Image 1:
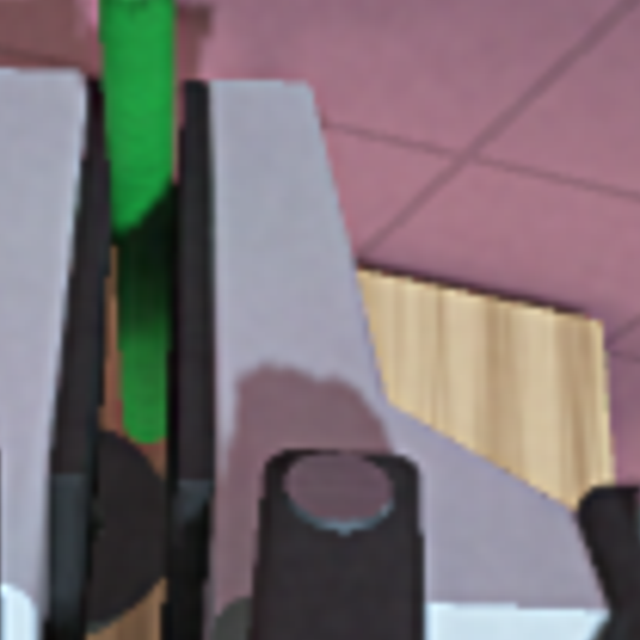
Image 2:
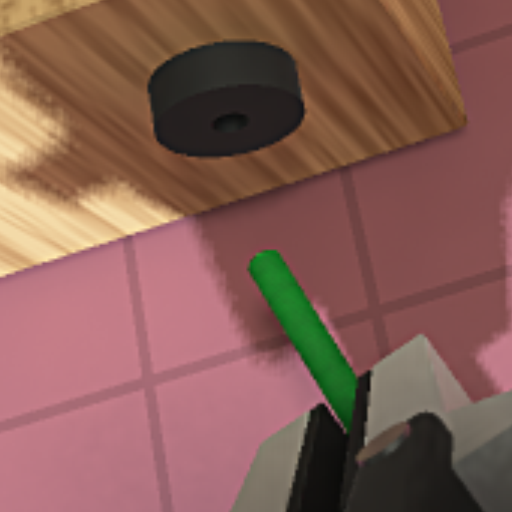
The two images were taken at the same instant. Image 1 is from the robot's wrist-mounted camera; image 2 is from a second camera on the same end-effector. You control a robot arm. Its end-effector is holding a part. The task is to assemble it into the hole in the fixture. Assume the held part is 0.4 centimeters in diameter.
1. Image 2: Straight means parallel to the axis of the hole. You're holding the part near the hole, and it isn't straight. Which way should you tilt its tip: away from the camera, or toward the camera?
toward

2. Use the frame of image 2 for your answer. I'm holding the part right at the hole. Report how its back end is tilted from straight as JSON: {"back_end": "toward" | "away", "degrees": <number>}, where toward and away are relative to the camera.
{"back_end": "toward", "degrees": 7}

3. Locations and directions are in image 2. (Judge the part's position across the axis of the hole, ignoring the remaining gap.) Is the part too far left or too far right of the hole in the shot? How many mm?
Right, 0.8 mm

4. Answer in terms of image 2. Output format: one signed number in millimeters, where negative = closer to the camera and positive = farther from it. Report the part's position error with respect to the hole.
3.4

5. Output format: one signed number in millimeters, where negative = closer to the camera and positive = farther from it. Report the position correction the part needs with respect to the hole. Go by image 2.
-3.4

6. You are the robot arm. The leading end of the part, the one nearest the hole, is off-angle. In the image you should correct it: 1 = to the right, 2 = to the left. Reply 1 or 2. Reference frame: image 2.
1

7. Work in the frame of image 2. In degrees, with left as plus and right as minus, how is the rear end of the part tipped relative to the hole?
-19°

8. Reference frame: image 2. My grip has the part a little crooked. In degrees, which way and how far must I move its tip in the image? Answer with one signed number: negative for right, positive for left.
-19°
